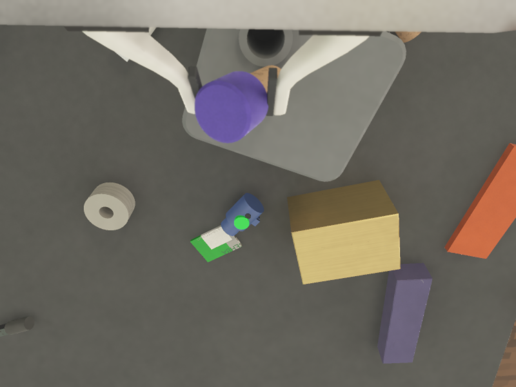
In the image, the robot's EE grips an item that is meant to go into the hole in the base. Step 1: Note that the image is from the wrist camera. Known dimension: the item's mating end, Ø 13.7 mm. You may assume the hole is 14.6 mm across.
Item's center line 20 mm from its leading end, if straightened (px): (273, 96)
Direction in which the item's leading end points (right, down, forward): [0.37, -0.46, 0.81]
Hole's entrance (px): (265, 38)
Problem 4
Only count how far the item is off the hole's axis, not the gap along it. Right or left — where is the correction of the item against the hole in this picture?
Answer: Left
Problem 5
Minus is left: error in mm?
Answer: 3 mm
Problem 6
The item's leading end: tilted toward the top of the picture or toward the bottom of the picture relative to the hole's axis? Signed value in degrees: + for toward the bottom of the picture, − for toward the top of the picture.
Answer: 1
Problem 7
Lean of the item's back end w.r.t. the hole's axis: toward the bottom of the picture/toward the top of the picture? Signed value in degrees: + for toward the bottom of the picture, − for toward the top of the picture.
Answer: -1
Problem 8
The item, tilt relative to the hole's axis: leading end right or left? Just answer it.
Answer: Right
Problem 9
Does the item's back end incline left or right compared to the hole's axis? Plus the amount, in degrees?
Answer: 21° left
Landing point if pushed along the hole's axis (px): (271, 80)
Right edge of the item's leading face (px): (286, 83)
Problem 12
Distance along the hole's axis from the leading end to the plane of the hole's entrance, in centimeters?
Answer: Hard to tell when looking along the axis: roughly 0 to 0.9 cm. A look from the side would help.
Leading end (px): (271, 81)
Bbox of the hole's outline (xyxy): [246, 18, 284, 58]
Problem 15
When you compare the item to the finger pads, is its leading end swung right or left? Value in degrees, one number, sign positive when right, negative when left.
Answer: 21
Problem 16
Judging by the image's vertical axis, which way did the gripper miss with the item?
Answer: Down
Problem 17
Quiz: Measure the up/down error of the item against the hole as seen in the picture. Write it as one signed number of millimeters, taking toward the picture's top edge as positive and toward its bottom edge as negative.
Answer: -16 mm
